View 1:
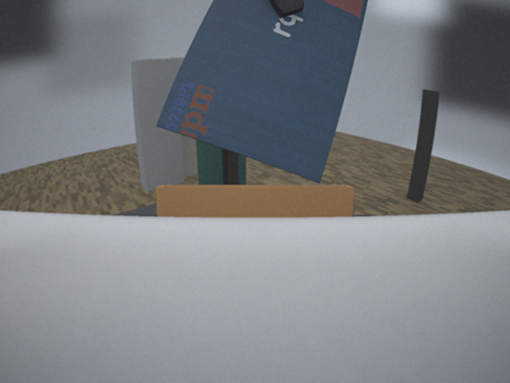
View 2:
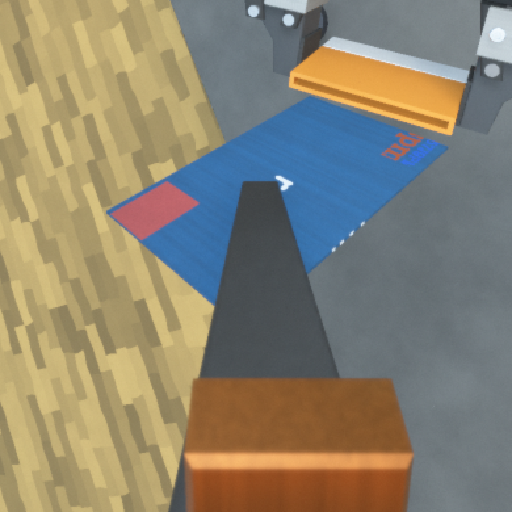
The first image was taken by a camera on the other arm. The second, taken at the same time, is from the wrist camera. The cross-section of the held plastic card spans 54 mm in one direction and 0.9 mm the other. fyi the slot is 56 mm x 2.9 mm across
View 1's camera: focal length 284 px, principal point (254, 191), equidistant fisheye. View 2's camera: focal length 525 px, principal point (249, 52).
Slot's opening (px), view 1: (255, 186)
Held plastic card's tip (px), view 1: (239, 154)
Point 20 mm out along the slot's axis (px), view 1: (255, 118)
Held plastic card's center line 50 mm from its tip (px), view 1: (287, 22)
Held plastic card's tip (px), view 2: (372, 119)
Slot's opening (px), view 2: (366, 101)
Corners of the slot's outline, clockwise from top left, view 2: (294, 76), (449, 121), (447, 129), (293, 83)
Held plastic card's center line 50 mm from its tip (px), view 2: (270, 189)
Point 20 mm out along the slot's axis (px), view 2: (350, 124)
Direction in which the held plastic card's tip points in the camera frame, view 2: [0.72, -0.31, 0.63]
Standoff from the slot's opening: 9.4 mm
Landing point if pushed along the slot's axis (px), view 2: (378, 109)
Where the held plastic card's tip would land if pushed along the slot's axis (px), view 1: (239, 185)
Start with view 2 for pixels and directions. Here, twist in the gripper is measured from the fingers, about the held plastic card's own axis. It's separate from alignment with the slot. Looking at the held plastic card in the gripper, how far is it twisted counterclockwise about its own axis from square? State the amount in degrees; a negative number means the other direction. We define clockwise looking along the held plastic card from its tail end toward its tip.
-2
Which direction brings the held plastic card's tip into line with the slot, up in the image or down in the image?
Up
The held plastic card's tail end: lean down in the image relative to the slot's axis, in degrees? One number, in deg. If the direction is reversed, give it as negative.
6
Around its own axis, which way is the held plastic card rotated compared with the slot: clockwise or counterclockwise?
Counterclockwise
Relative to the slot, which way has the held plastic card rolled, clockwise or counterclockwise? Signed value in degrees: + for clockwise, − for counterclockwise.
-8
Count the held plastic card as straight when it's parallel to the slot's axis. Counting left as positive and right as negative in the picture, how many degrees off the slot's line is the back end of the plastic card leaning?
19°
